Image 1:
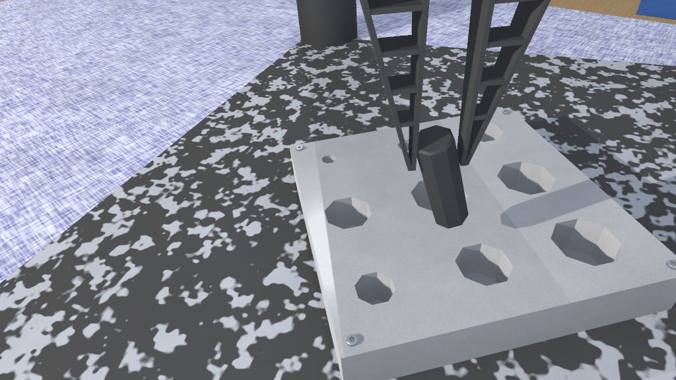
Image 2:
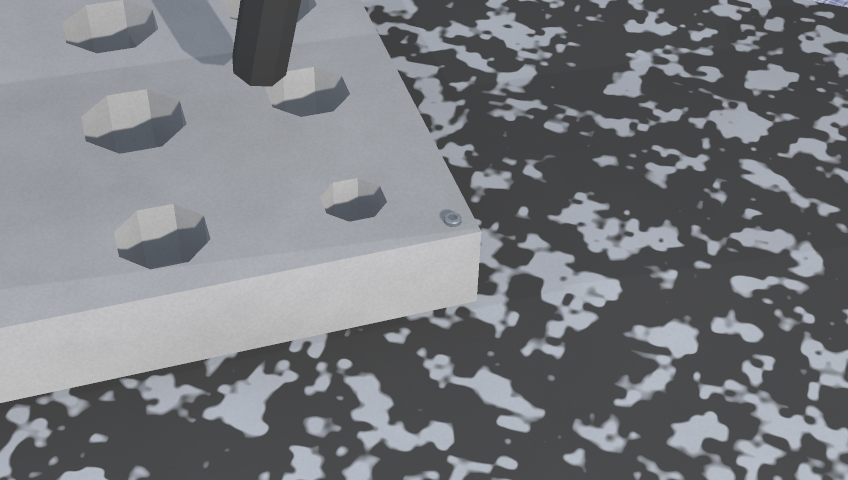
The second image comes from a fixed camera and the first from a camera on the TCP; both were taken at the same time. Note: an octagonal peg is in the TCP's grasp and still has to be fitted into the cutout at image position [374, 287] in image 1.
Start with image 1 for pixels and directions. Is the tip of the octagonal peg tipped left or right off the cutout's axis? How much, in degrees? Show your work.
Tip at [450, 215]
30 mm back along its center line: [439, 168]
If it were straight, that would be at [458, 156]
The difference has a component of 18.6 px left
At about 2.77 px/mm, that's 18.6 / 2.77 = 6.7 mm
Its rear end leans asin(6.7 / 30) = 13° that way, so its tip points right
=> Right, 13 deg

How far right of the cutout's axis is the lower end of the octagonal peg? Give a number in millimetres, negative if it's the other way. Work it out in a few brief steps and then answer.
Tip at [450, 215], cutout at [374, 287]
Gap along the axis ≈ 17.4 mm
Pushed straight in, it lands at [446, 244]
Its miss has a component of 68.9 px right
Scale that way ≈ 2.39 px/mm
Offset = 68.9 / 2.39 = 28.8 mm
=> 28.8

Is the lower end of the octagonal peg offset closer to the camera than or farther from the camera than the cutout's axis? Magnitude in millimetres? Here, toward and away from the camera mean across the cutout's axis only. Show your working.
Image 1: tip at [450, 215], cutout at [374, 287]
Image 2: tip at [258, 67], cutout at [353, 199]
Let g be the gap along the axis, d the offset away from image 1's camera, and s the offset to the right in image 1
s ≈ 28.8 mm
In image 1 it looks 29.6 mm out along the axis: 0.62 g + 0.78 d - 0.1 s = 29.6
In image 2 it looks -23.6 mm across the axis (right is positive): -0.99 d + 0.14 s = -23.6
Solving: g = 17.3 mm, d = 27.9 mm
=> Farther, 27.9 mm

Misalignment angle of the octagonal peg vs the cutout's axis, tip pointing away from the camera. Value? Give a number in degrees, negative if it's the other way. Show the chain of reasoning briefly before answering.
If it were straight, the octagonal peg would be seen about 48° from end-on
It's seen about 35° from end-on
Its rear end leans 48 - 35 = 13° closer to the camera, so its tip points farther from the camera
=> 13
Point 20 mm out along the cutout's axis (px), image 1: [374, 254]
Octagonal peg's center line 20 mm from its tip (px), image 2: [268, 14]
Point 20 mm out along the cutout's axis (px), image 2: [352, 135]
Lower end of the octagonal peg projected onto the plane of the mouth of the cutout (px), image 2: [263, 121]
